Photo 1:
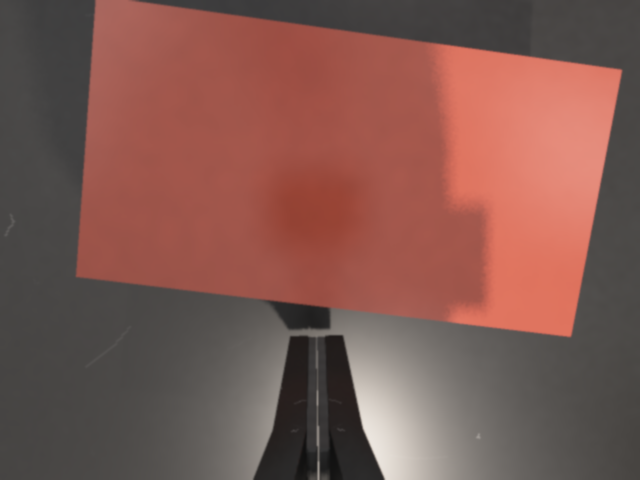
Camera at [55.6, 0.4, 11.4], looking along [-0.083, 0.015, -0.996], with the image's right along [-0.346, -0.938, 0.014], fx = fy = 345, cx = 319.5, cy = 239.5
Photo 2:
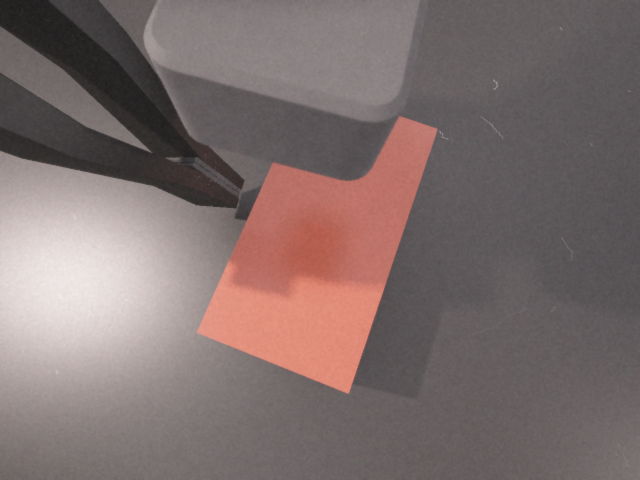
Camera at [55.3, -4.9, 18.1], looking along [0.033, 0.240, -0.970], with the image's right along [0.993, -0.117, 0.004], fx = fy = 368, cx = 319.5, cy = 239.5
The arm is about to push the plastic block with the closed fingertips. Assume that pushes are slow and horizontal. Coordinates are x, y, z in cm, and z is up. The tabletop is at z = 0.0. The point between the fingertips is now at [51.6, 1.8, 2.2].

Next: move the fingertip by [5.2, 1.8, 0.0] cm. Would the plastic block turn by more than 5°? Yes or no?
Yes
